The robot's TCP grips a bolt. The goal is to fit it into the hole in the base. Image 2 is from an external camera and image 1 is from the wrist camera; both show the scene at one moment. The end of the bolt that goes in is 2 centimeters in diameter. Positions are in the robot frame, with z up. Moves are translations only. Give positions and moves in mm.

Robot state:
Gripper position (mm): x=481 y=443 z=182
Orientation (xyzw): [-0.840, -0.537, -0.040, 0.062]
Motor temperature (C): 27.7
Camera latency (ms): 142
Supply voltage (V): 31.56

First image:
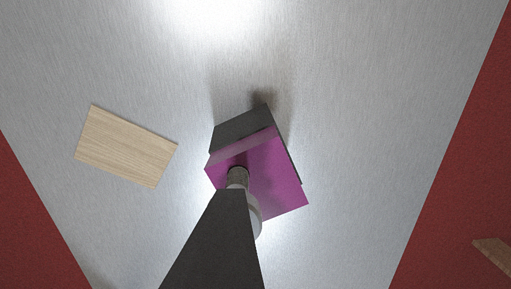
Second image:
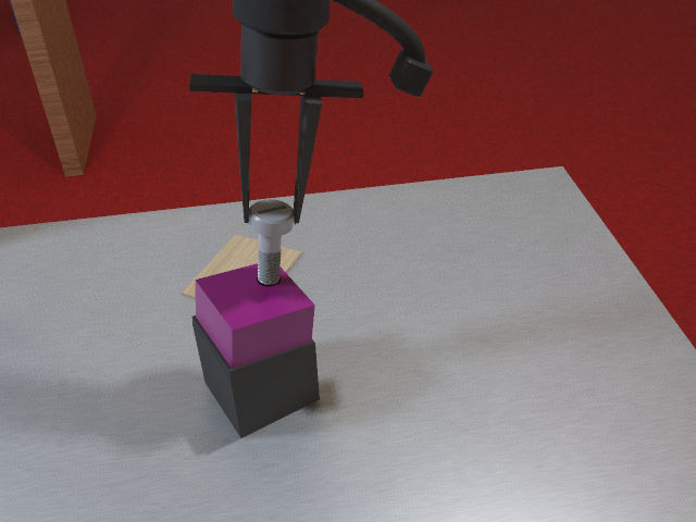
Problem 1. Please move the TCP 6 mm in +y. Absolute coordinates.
x=481 y=449 z=182
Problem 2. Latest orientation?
[-0.840, -0.537, -0.040, 0.062]
